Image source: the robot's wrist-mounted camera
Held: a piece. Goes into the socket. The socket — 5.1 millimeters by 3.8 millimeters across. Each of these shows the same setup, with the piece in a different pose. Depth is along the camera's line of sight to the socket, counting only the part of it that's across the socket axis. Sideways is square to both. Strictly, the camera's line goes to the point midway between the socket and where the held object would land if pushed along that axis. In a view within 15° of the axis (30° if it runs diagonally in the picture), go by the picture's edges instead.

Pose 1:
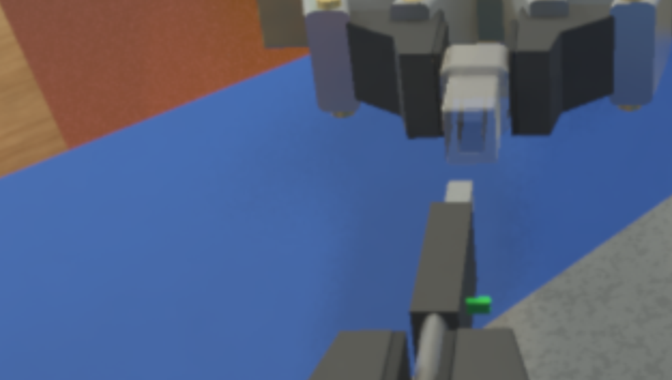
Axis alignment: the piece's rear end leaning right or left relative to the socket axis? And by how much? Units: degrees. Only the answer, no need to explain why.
0°
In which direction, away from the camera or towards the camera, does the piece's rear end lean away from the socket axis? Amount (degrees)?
0°
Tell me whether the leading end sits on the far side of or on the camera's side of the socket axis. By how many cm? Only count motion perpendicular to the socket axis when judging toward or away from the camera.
0.0 cm
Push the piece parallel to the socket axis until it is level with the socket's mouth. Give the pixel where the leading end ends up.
[470, 137]

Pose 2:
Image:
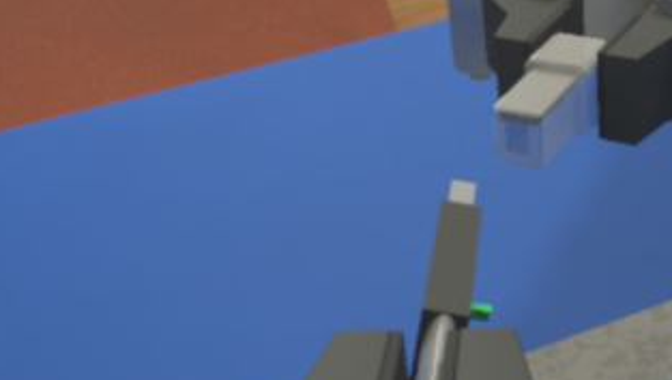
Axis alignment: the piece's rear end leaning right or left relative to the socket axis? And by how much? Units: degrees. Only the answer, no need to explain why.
right, 16°
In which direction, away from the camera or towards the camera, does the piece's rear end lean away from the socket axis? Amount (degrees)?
towards, 21°
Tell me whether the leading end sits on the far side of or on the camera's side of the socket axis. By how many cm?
0.0 cm
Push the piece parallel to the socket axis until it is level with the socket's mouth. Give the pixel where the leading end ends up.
[515, 139]

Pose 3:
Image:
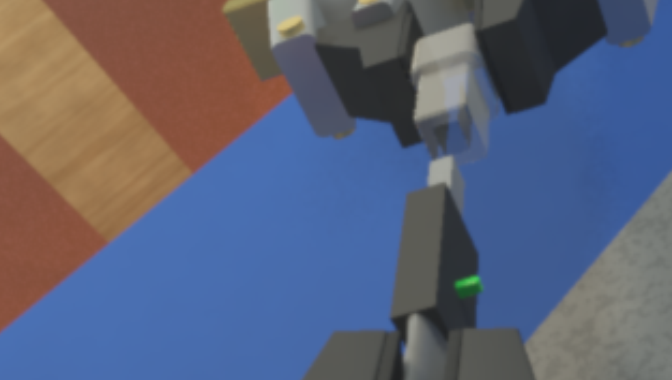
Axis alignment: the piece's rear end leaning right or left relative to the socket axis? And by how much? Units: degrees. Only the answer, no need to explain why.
0°
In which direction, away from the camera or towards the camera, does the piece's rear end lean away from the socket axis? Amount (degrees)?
0°
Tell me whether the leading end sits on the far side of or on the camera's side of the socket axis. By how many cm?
0.0 cm
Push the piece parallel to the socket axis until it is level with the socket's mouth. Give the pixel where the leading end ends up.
[450, 138]

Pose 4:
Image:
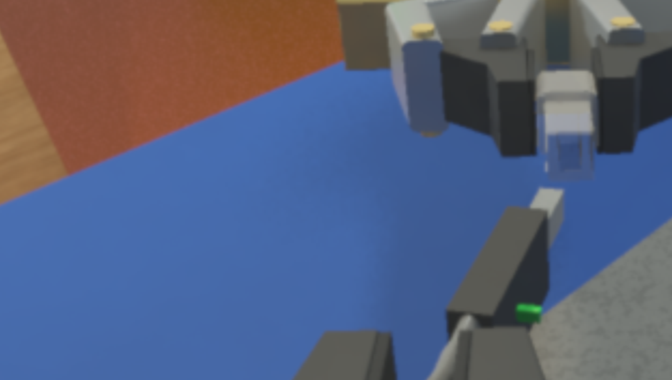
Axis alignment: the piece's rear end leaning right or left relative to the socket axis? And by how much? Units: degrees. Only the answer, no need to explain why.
left, 15°
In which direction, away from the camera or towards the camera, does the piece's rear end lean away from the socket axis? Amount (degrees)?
towards, 2°
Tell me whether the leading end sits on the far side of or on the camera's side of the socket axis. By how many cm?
camera's side, 1.0 cm
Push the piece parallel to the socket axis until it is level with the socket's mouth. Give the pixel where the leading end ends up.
[546, 103]

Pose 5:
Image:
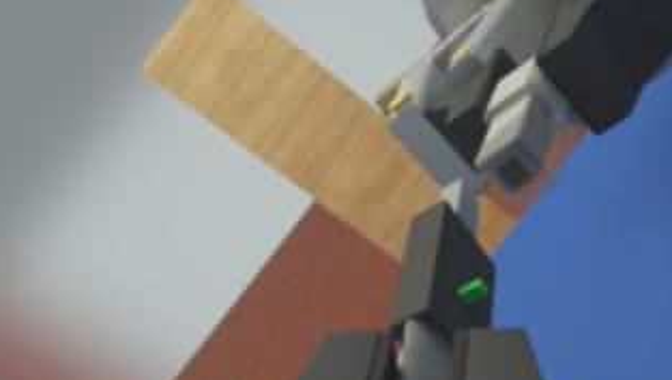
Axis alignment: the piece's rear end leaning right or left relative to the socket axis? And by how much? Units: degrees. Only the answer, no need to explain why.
right, 7°
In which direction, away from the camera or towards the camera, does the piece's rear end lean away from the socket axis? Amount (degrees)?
towards, 7°
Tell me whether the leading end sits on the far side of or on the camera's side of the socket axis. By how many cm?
far side, 0.4 cm
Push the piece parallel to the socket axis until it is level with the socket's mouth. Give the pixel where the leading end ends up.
[467, 182]

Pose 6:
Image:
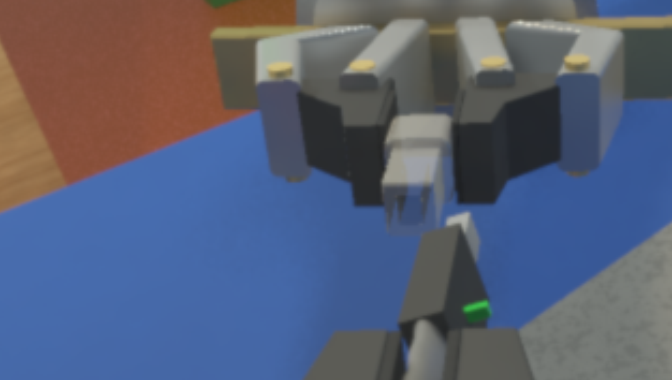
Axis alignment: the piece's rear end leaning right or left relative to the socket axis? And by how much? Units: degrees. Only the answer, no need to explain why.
left, 1°
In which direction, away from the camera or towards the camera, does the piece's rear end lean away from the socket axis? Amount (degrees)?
towards, 5°
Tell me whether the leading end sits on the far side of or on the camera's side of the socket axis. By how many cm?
camera's side, 0.7 cm
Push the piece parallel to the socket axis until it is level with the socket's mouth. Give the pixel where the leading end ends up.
[471, 179]
